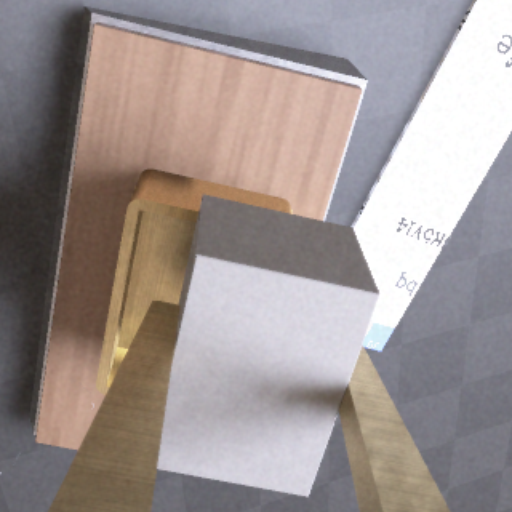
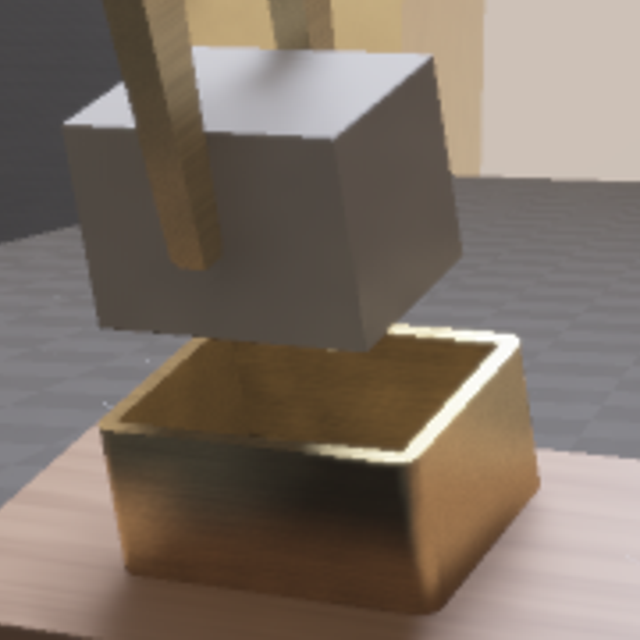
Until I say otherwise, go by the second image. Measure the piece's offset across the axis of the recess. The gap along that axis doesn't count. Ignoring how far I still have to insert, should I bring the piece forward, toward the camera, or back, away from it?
I should bring it forward.
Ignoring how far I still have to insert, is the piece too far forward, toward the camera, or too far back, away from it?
It's too far back.
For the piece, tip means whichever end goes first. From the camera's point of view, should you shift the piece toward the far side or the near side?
The near side
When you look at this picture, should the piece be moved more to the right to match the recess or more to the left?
right
